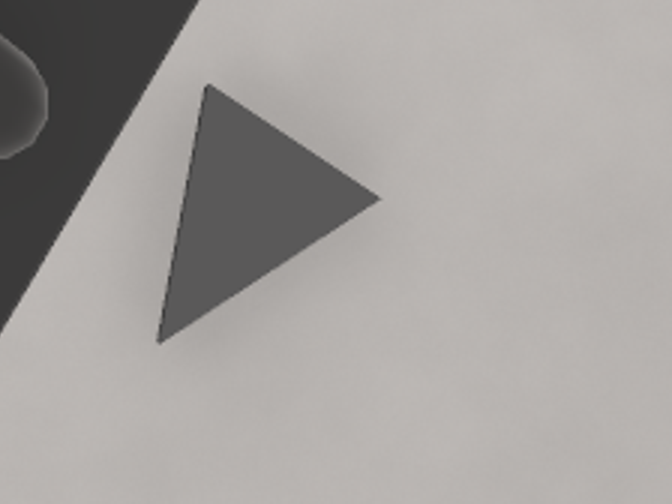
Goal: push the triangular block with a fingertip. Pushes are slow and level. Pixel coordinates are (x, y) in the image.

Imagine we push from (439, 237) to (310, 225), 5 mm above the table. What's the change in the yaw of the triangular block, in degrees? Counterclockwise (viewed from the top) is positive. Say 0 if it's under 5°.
25
